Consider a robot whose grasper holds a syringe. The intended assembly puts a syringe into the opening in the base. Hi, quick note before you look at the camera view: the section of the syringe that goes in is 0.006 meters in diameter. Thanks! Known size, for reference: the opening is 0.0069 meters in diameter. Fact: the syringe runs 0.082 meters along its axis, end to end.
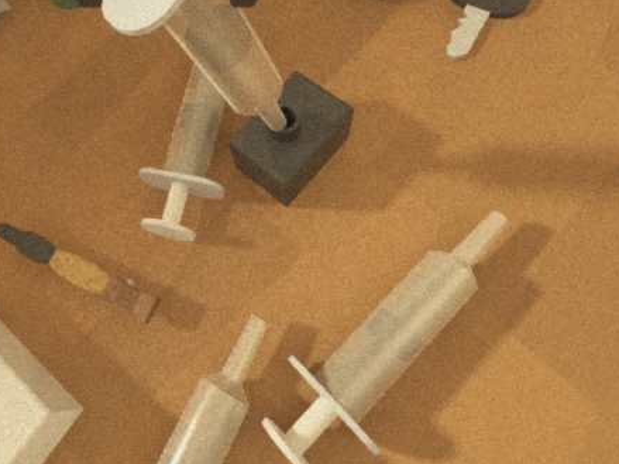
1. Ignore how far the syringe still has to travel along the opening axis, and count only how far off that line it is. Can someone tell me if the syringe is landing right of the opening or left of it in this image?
It's landing left of it.
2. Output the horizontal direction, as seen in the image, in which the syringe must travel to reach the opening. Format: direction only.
right
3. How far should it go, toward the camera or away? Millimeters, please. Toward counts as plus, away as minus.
-2 mm
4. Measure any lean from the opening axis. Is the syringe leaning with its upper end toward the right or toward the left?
Its upper end is leaning toward the left.
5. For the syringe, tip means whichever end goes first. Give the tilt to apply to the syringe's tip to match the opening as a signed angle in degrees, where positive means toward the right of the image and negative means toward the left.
-14°
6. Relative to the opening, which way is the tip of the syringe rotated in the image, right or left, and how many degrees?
Right, 14 degrees
